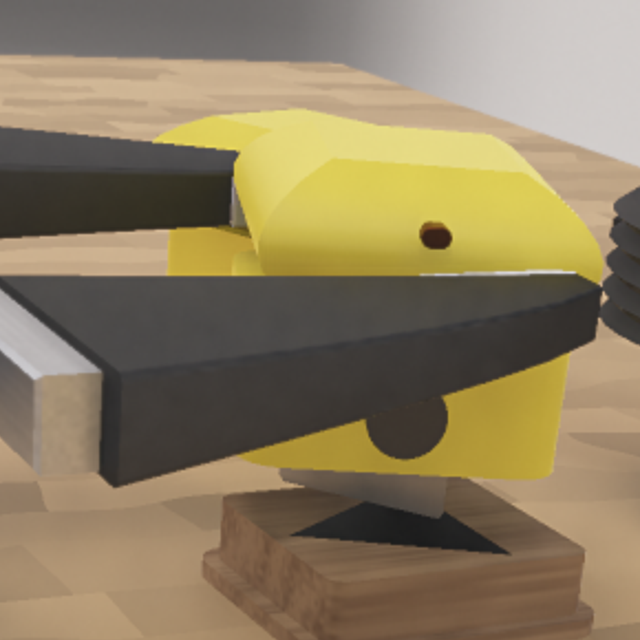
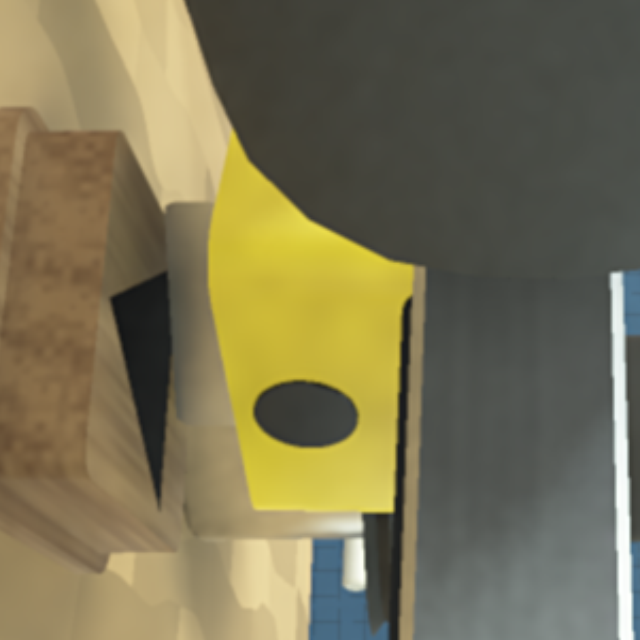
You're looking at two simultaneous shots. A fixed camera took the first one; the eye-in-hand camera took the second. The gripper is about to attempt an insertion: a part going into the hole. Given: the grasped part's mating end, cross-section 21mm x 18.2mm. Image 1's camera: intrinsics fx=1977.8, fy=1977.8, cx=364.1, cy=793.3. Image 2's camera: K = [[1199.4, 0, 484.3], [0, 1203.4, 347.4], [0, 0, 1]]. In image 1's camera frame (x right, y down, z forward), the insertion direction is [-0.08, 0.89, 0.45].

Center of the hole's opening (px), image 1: (401, 523)
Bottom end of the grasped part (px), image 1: (378, 486)
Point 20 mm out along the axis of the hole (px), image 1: (417, 356)
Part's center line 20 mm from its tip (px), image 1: (396, 321)
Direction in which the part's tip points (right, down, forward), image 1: [-0.10, 0.87, 0.48]
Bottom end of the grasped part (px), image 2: (184, 297)
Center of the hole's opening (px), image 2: (151, 359)
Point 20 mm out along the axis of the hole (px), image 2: (367, 357)
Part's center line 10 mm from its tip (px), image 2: (290, 300)
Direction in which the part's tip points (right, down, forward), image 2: [-1.00, -0.02, -0.02]
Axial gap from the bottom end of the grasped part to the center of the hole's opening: 3 mm
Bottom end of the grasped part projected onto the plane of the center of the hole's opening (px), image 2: (156, 297)
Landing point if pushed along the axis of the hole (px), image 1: (376, 507)
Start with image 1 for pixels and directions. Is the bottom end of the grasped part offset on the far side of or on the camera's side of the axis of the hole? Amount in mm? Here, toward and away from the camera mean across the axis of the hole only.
5 mm to the far side
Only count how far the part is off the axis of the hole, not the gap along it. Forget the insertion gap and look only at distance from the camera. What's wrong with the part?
Too far from the camera.
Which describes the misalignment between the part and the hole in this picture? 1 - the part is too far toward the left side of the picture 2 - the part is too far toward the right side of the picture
1
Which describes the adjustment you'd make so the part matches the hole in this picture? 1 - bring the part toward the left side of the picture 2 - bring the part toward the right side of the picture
2
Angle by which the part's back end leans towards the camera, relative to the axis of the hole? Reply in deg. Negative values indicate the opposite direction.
2
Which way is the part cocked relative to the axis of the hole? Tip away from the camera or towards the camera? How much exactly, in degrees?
2 degrees away
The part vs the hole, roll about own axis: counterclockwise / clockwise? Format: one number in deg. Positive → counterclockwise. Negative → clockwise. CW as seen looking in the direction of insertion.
-21
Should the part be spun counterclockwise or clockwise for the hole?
Counterclockwise
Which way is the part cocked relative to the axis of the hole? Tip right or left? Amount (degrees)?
1 degree left
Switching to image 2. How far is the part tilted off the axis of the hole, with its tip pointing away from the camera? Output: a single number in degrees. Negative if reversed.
1
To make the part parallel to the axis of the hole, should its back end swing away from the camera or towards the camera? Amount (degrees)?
1 degree away
